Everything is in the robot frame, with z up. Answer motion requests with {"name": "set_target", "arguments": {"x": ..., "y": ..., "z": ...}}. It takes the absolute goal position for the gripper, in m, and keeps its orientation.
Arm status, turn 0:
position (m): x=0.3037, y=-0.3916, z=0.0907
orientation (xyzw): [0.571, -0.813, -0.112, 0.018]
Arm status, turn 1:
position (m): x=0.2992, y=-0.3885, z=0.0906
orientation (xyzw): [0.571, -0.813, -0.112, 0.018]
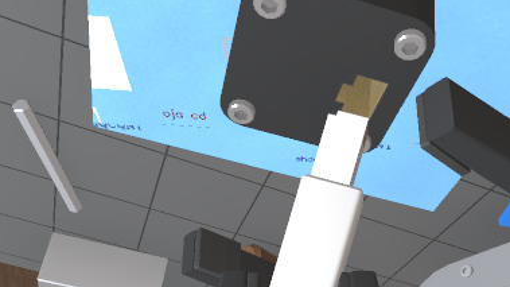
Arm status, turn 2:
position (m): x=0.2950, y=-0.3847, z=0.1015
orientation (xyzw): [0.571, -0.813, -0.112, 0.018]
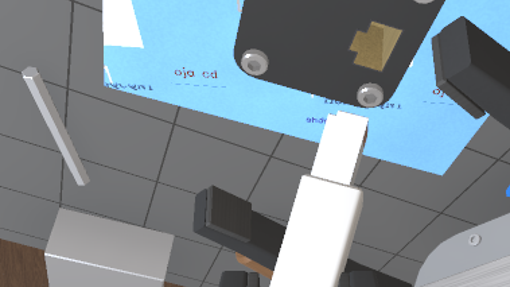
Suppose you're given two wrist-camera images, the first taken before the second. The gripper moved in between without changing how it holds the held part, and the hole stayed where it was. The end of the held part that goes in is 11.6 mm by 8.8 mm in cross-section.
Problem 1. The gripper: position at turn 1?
x=0.2992, y=-0.3885, z=0.0906
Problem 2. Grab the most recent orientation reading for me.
[0.571, -0.813, -0.112, 0.018]
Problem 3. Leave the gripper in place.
{"name": "set_target", "arguments": {"x": 0.2950, "y": -0.3847, "z": 0.1015}}
